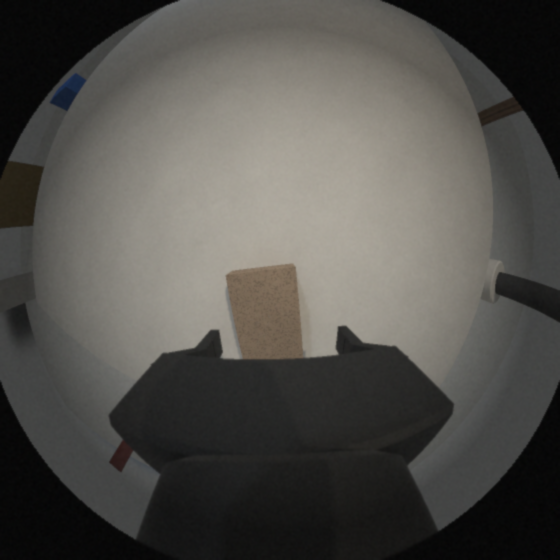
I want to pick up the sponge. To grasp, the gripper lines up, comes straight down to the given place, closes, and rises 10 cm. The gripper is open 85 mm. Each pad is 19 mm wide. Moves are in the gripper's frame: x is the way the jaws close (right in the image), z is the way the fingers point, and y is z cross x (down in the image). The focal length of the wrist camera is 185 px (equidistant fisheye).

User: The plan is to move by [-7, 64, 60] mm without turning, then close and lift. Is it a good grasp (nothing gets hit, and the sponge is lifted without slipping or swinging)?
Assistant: No.
